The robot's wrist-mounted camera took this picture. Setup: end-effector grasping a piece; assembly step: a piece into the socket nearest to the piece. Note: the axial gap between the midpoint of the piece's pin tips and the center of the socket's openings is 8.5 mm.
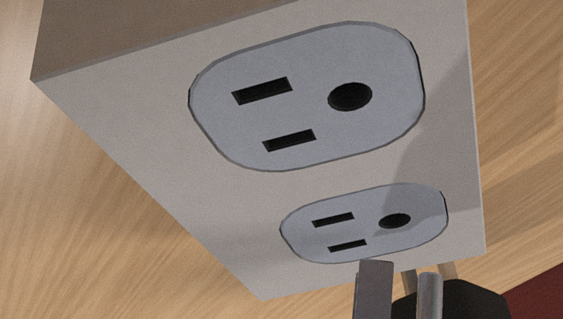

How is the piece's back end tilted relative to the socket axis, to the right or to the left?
left

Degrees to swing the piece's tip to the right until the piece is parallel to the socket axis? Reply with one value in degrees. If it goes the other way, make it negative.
-15

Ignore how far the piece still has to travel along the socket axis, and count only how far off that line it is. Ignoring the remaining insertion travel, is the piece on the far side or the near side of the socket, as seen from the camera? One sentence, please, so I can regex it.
It is on the far side.

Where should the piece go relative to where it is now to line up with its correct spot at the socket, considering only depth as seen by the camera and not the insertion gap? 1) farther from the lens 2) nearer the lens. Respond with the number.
2

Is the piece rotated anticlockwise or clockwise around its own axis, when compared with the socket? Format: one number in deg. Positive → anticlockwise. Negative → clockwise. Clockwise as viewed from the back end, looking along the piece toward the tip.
-15

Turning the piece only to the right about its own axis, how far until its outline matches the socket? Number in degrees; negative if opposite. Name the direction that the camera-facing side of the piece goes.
-15

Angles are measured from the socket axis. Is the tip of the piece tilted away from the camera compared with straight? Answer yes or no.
no

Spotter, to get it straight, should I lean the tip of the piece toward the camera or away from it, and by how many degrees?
Away from the camera, 9°
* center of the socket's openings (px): [365, 227]
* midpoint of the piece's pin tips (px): [400, 270]
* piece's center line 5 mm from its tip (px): [398, 296]
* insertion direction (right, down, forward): [-0.09, -0.83, 0.56]
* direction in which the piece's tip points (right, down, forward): [0.13, -0.92, 0.37]
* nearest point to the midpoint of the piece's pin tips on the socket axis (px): [372, 267]
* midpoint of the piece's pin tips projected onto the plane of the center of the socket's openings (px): [391, 231]
